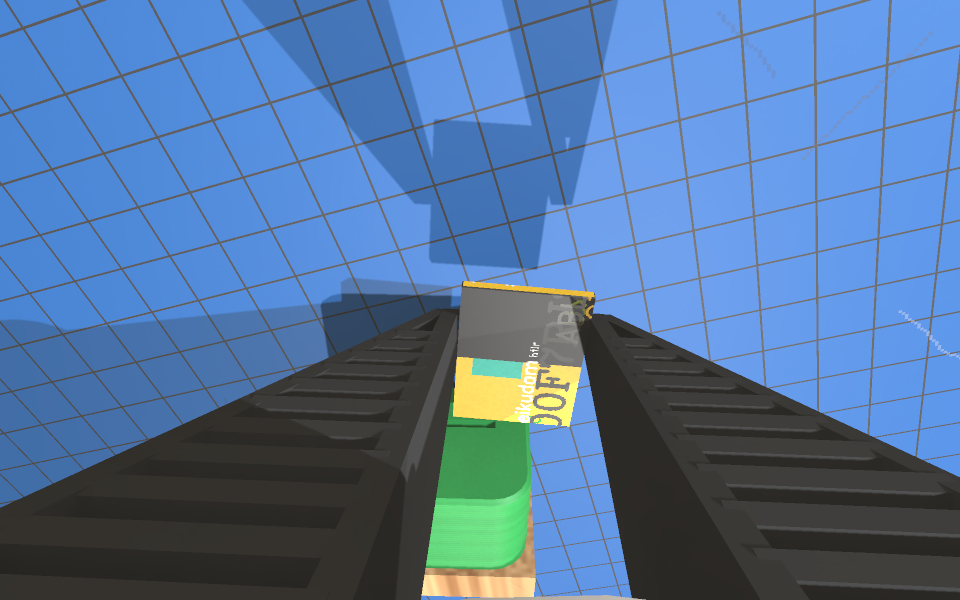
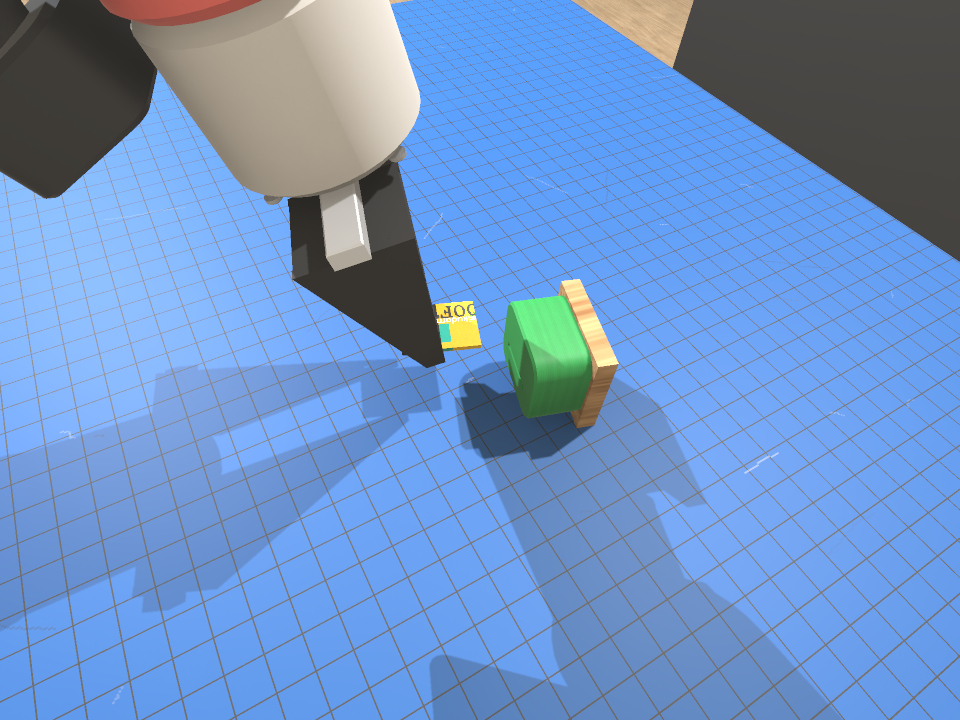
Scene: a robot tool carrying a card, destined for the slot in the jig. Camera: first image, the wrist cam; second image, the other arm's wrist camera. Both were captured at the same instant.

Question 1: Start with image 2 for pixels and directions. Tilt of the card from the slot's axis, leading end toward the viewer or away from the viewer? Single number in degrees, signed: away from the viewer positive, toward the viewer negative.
-2
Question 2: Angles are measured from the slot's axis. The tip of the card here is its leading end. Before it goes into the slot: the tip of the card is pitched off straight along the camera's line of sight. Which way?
Toward the lens
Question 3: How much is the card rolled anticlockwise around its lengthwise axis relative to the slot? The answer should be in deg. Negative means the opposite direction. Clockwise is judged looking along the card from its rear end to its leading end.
-1
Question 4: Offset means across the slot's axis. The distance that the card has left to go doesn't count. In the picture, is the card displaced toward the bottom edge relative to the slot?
No
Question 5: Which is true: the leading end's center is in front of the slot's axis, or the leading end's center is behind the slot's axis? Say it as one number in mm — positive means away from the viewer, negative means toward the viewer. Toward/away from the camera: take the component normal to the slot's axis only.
-0.3
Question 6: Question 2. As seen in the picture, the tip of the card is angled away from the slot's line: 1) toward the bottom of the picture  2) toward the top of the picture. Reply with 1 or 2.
1
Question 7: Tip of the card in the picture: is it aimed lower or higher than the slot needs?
lower
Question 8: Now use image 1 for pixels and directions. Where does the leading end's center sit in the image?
[510, 418]
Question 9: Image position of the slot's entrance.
[443, 422]
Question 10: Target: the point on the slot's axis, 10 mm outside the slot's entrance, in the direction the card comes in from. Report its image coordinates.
[443, 391]
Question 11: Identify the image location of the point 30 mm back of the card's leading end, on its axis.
[527, 298]
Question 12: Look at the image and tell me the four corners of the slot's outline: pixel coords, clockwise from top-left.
[392, 417], [495, 420], [495, 427], [391, 425]
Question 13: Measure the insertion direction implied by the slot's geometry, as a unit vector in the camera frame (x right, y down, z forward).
[-0.01, 0.83, 0.56]
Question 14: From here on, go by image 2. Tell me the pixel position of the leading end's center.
[476, 323]
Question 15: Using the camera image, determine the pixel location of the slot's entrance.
[515, 365]
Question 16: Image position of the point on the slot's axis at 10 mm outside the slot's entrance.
[492, 368]
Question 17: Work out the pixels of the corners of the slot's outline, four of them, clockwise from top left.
[508, 341], [523, 386], [522, 389], [508, 345]
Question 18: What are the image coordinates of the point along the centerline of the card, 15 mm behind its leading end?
[441, 327]
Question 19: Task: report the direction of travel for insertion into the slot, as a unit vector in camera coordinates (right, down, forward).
[0.97, -0.14, 0.18]
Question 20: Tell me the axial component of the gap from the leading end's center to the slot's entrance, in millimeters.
14.0 mm
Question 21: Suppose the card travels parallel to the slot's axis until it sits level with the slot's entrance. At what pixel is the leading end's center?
[509, 319]
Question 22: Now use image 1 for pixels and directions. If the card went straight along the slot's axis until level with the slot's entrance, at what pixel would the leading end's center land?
[508, 464]
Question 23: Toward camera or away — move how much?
12.5 mm away from the camera.
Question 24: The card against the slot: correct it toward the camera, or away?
away
